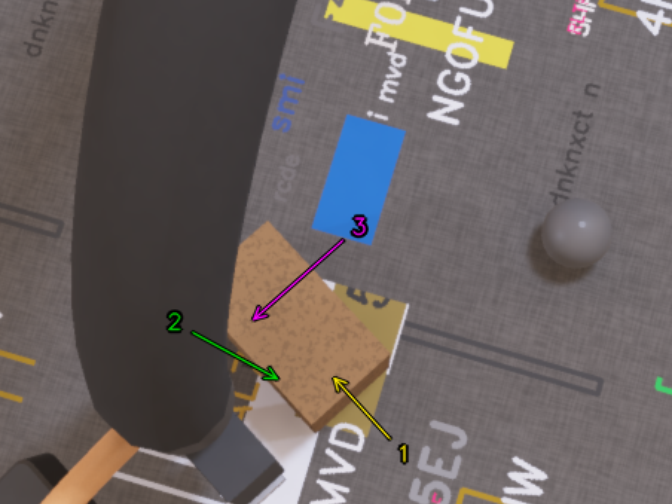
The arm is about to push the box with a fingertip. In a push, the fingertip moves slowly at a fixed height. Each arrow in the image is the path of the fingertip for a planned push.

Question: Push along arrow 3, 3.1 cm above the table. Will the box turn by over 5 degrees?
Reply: Yes
